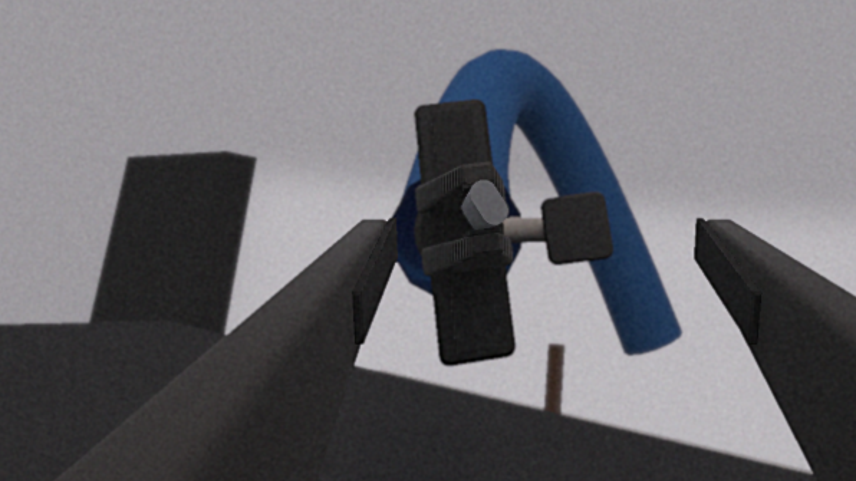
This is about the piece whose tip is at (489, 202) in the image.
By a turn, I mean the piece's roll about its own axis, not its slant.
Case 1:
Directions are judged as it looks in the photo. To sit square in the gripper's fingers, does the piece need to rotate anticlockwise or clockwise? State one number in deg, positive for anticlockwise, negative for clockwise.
-26
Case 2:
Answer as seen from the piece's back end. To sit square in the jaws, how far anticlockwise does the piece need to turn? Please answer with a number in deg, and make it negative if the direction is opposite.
26
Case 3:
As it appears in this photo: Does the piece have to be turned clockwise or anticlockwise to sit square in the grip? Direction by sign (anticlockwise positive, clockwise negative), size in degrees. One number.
-26
